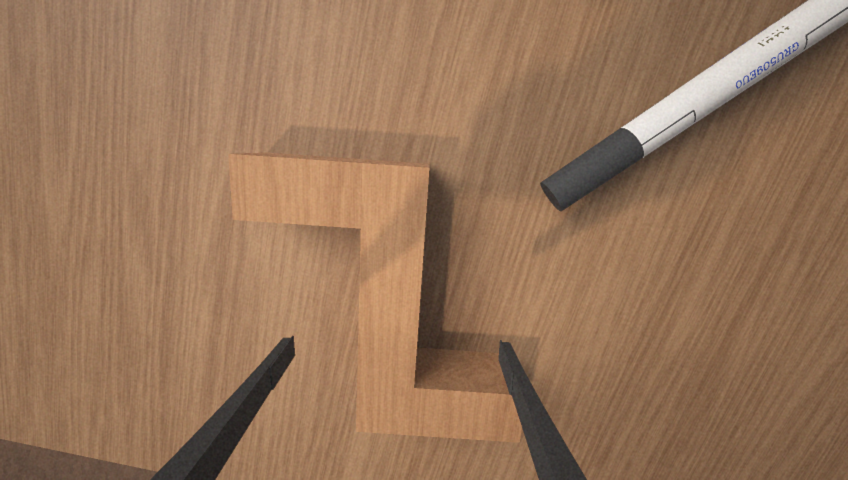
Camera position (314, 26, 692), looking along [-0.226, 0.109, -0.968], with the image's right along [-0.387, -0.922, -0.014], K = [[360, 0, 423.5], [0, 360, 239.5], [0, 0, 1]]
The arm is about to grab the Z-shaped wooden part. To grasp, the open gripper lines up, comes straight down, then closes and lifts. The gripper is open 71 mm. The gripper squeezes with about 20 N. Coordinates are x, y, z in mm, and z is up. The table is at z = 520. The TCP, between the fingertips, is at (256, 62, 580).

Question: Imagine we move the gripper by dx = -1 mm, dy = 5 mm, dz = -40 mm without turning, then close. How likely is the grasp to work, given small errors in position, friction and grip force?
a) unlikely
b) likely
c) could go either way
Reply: b

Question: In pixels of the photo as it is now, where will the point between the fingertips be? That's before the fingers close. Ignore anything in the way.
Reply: (395, 304)
